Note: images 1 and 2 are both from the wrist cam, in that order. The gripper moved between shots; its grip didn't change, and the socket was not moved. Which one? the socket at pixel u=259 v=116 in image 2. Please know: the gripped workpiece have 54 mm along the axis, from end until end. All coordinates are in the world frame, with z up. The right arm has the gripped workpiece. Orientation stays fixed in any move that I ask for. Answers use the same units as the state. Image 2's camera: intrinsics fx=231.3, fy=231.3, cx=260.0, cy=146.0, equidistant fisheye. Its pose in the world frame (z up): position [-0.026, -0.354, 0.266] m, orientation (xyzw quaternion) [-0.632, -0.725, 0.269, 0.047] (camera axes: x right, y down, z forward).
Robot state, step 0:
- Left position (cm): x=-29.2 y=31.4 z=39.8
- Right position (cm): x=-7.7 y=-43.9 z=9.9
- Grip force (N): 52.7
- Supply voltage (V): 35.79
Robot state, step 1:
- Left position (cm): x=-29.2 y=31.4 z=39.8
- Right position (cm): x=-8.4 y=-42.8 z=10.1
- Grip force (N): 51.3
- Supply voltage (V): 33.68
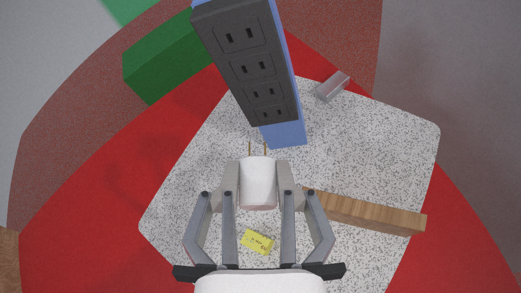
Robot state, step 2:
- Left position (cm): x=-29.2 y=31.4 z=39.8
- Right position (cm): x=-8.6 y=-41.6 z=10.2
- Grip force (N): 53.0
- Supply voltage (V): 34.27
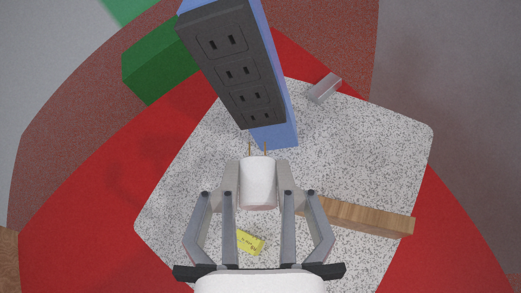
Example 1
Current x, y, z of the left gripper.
x=-29.2 y=31.4 z=39.8
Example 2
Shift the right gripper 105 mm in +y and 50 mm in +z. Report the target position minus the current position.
x=0.0 y=10.5 z=5.0
